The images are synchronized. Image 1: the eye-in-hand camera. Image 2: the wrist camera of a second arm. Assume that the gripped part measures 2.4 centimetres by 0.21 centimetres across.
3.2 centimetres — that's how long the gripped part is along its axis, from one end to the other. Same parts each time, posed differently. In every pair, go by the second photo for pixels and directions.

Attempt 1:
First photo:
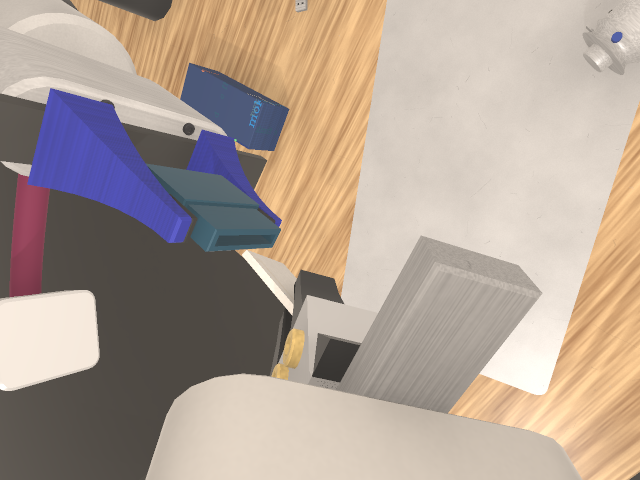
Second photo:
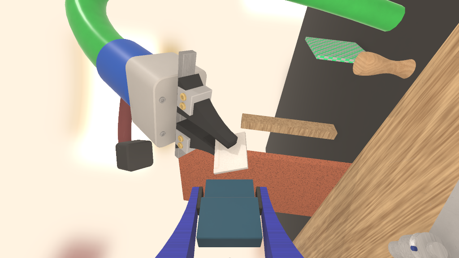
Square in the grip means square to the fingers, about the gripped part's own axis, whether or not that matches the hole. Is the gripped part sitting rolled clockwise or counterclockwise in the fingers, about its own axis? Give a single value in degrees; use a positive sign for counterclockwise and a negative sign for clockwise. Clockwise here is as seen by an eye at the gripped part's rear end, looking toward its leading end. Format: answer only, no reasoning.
-29

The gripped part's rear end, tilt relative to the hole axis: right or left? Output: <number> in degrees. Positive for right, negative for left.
0

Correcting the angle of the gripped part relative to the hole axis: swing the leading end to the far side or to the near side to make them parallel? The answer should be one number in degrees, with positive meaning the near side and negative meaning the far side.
8

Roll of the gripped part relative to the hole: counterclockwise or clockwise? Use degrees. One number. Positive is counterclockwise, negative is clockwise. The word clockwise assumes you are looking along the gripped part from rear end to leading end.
-18

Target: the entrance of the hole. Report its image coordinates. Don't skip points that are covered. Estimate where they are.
(229, 182)

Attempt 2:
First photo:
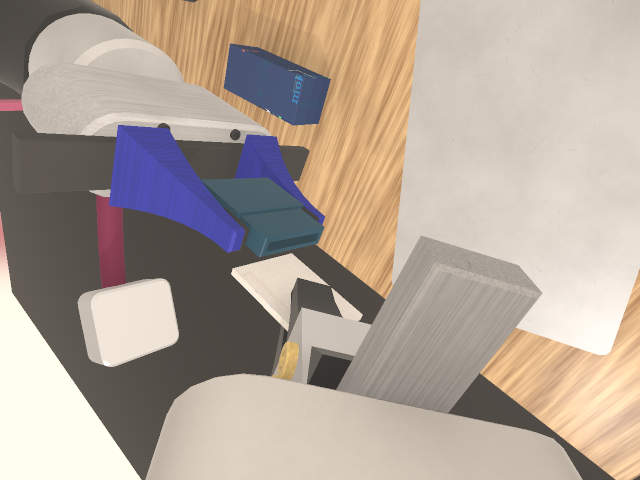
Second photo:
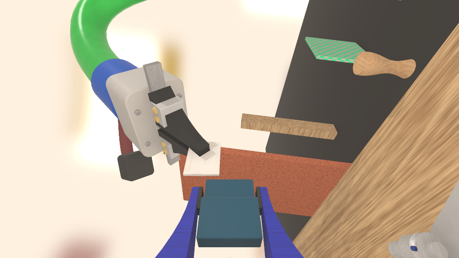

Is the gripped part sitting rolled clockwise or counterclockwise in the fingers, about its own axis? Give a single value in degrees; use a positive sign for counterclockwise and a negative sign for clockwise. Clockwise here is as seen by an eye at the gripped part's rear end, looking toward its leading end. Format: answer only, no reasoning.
0

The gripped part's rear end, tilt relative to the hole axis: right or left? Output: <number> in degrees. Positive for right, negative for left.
0

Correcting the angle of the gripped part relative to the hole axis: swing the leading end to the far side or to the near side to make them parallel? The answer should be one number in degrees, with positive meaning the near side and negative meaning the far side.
0

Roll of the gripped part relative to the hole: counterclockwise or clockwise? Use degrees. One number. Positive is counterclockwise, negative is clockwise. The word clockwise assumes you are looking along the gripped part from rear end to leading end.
1

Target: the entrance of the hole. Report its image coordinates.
(229, 182)

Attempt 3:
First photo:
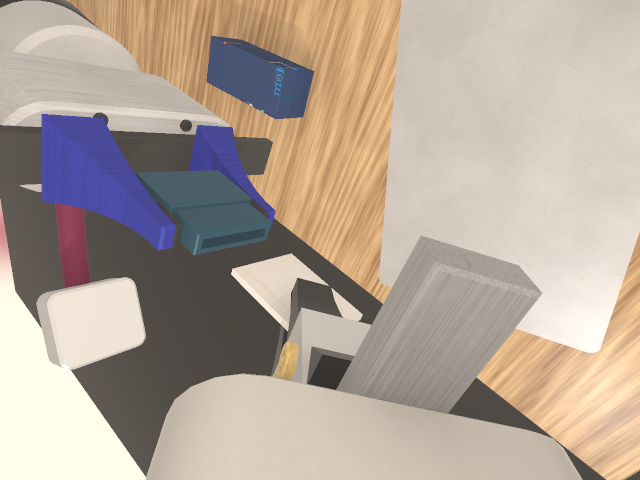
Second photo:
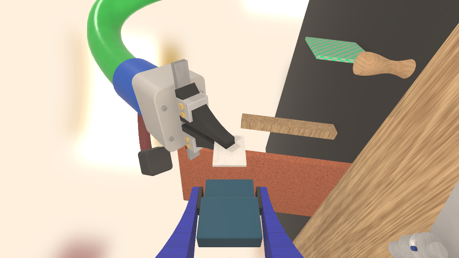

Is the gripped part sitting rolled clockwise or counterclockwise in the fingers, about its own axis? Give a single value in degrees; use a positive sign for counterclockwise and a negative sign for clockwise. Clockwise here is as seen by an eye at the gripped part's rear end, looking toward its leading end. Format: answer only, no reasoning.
0

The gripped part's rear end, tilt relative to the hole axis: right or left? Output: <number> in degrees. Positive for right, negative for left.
0

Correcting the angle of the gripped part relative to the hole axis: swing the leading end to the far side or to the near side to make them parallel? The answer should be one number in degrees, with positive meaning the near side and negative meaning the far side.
0

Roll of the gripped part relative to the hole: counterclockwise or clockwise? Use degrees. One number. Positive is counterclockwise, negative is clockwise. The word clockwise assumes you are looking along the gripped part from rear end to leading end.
0

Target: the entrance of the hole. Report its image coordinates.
(229, 182)

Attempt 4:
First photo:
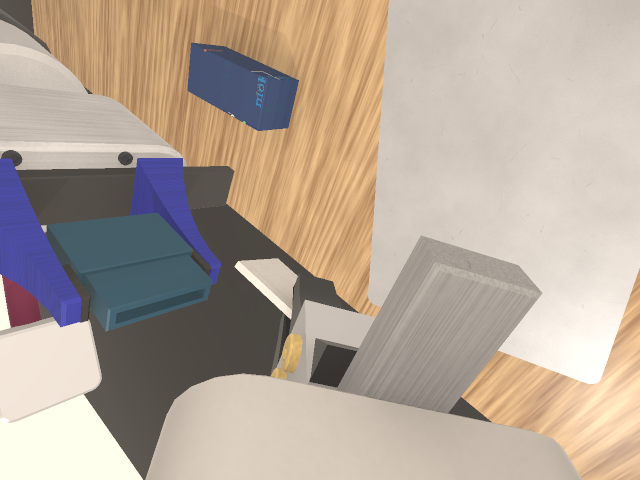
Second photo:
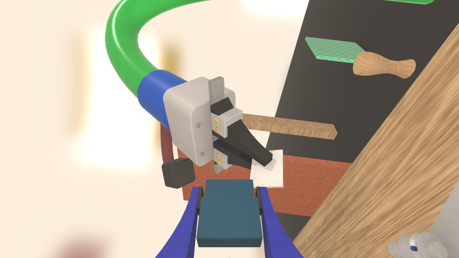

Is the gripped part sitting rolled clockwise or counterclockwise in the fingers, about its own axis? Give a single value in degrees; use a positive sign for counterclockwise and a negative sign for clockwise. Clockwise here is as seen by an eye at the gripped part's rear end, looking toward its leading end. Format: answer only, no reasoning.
-19

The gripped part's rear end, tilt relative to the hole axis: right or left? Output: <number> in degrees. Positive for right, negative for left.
11

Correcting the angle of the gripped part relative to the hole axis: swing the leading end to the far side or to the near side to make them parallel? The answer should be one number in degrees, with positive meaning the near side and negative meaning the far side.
7

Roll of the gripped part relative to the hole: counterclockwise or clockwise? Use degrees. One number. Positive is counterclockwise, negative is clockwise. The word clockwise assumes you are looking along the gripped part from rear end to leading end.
-20

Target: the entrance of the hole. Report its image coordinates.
(229, 182)

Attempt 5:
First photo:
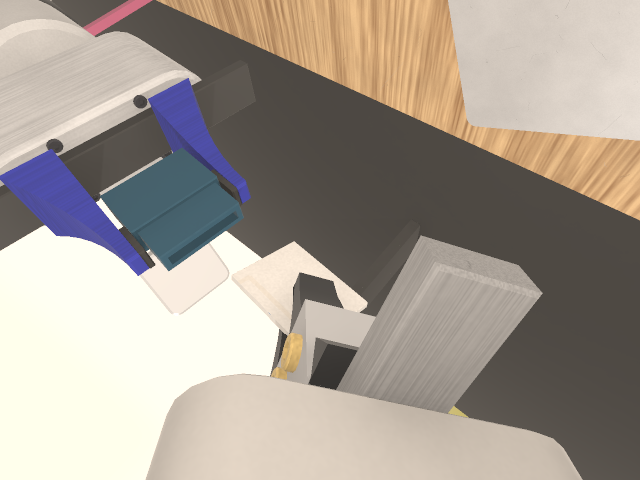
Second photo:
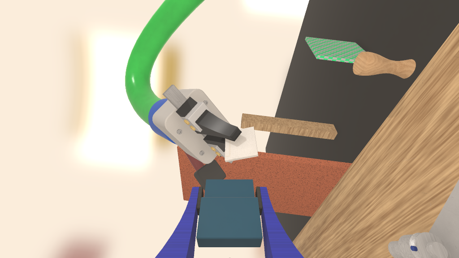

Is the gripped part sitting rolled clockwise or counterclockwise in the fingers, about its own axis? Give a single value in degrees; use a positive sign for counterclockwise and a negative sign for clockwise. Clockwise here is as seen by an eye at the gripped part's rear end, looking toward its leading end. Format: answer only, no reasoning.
18

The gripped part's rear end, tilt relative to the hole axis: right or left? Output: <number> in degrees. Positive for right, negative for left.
0

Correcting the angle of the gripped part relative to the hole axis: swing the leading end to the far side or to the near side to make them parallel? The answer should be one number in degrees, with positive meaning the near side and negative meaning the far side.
0

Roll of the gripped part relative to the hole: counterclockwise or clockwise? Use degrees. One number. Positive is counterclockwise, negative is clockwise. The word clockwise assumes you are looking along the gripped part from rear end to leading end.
-15

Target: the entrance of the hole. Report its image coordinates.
(229, 182)
